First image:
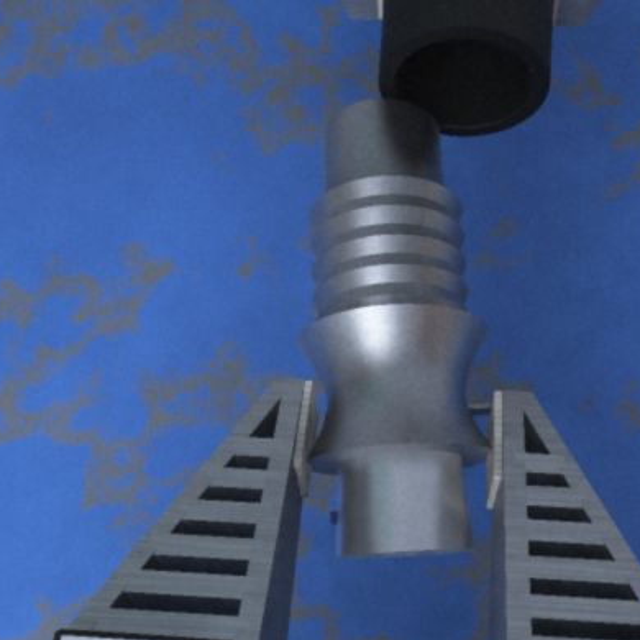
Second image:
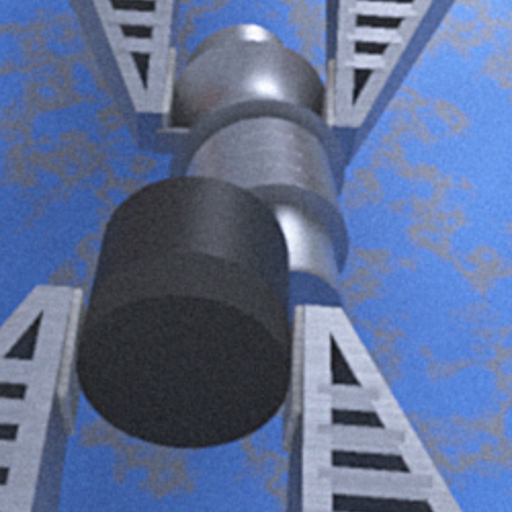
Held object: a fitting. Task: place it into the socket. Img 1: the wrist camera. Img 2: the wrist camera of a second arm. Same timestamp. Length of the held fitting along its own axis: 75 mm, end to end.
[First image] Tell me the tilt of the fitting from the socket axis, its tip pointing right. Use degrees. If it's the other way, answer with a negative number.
-6.9
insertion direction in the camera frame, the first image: [0.06, -0.99, 0.10]
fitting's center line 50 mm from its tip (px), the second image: (250, 145)
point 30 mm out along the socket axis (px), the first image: (453, 265)
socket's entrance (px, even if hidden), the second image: (195, 257)
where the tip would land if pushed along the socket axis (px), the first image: (381, 126)
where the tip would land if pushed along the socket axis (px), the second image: (279, 325)
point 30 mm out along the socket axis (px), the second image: (206, 149)
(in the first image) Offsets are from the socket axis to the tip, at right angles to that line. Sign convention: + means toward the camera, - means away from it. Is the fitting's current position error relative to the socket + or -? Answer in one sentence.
The error is -.
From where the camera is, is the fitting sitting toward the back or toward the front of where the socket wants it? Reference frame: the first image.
back
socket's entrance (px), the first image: (463, 87)
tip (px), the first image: (380, 133)
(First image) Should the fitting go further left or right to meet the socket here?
right
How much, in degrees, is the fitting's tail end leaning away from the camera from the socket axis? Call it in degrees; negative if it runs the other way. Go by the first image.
-1.2
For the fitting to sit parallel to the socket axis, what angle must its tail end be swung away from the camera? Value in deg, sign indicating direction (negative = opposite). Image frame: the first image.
1.2
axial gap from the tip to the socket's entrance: 1 mm
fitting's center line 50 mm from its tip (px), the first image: (396, 407)
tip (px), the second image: (279, 319)
